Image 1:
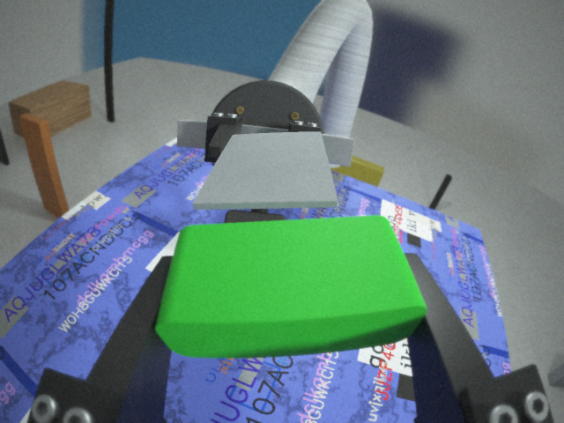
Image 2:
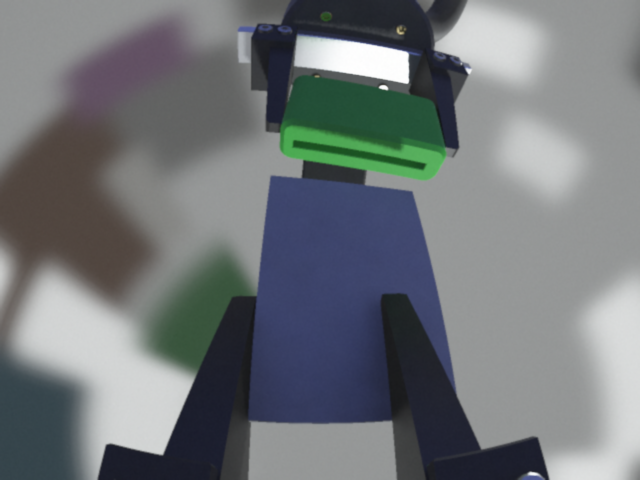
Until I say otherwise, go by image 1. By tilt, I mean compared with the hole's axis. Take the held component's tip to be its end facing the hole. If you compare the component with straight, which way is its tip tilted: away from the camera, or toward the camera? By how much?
Toward the camera, 7 degrees
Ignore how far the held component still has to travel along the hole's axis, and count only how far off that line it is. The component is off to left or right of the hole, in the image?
Left
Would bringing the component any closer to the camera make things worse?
Yes
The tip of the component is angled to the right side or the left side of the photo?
It is angled to the left side.
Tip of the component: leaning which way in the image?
Left
